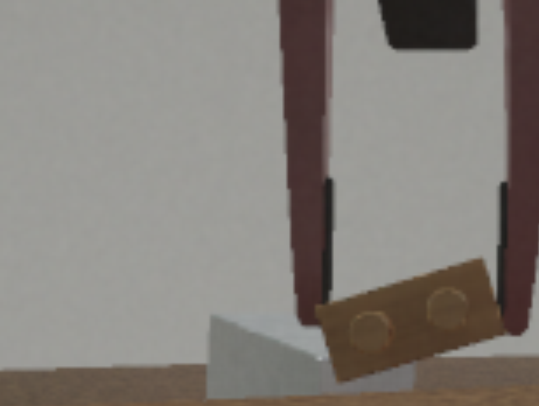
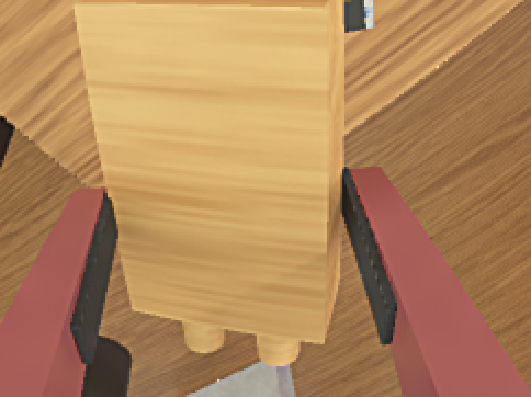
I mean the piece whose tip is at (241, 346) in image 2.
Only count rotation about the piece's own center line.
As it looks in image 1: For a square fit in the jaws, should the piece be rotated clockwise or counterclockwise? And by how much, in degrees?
Clockwise, 19 degrees
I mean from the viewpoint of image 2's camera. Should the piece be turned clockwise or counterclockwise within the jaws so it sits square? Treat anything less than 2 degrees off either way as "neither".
Counterclockwise
